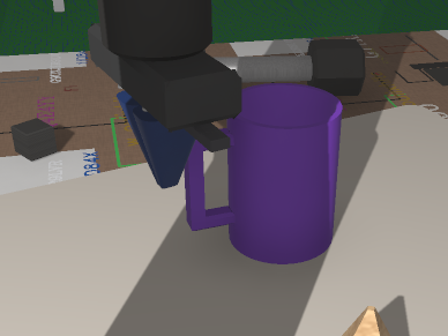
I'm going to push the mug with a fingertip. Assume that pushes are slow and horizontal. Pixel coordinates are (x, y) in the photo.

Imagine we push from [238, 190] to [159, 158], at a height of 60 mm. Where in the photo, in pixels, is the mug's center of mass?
[273, 181]

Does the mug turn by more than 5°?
Yes.
